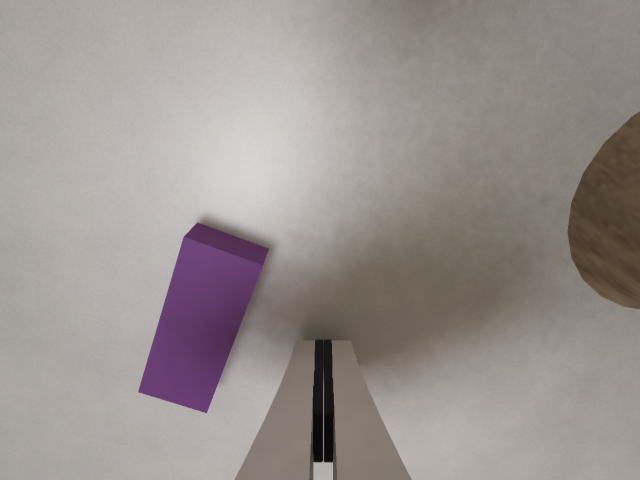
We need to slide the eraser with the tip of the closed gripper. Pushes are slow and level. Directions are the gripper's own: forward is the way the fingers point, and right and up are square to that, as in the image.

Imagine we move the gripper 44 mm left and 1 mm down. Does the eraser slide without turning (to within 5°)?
No

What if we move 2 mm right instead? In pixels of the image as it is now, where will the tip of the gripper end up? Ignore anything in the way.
(329, 360)

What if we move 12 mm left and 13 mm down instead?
(286, 393)

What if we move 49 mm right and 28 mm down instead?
(463, 429)
